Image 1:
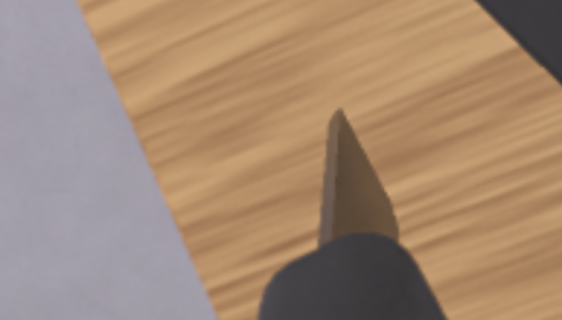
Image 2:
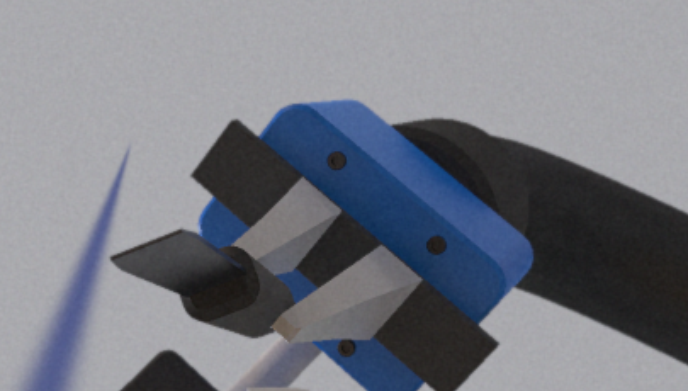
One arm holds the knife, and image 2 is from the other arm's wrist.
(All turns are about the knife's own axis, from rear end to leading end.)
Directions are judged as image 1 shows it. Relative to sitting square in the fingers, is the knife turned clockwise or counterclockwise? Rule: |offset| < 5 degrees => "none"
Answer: Counterclockwise
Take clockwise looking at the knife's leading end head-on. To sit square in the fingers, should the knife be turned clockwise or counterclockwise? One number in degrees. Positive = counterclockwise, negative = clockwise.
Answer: 27.8
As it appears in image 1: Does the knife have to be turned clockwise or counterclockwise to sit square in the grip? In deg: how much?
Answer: 27.8 degrees clockwise
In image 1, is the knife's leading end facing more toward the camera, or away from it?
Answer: Away
